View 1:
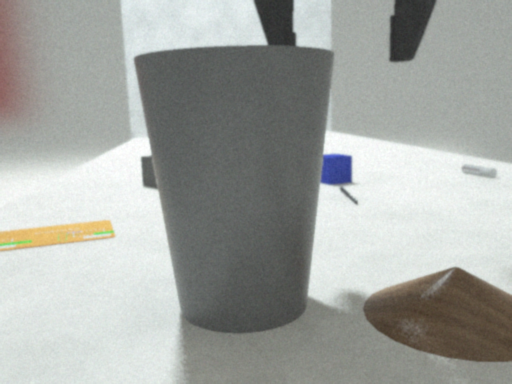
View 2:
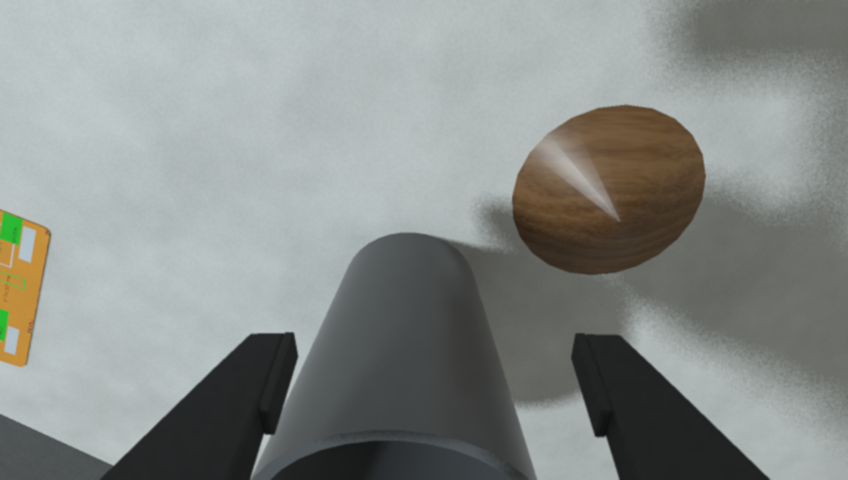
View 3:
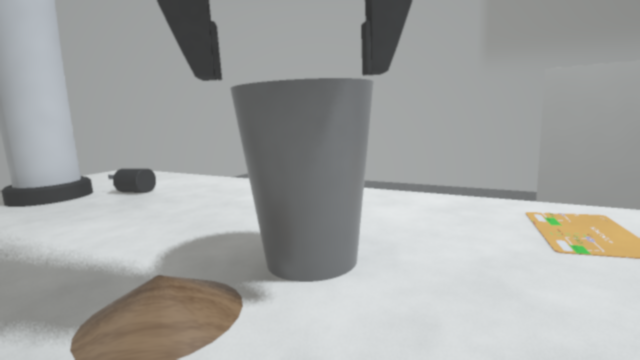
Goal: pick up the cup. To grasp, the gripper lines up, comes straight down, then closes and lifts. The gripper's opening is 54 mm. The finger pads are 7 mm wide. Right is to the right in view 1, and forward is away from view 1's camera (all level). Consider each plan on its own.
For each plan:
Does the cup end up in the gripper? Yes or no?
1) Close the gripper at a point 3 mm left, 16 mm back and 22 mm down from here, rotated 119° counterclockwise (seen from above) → No
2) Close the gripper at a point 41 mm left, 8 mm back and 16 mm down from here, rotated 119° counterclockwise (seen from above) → Yes
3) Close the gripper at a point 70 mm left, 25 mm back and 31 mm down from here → Yes
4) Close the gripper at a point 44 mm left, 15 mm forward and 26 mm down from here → No
